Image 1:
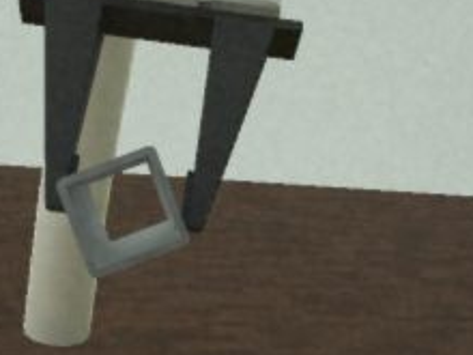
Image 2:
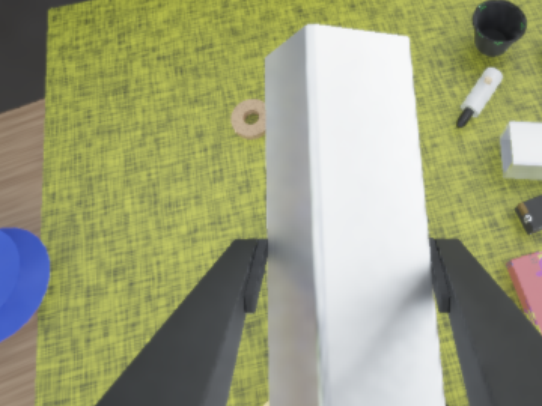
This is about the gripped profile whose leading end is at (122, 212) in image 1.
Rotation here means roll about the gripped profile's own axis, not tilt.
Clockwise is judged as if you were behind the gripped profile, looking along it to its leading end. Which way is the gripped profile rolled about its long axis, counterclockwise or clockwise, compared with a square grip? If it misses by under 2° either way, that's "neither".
Clockwise

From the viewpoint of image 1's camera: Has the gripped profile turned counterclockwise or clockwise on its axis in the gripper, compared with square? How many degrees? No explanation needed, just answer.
Counterclockwise, 29°

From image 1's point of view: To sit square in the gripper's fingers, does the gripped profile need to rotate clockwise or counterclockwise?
Clockwise
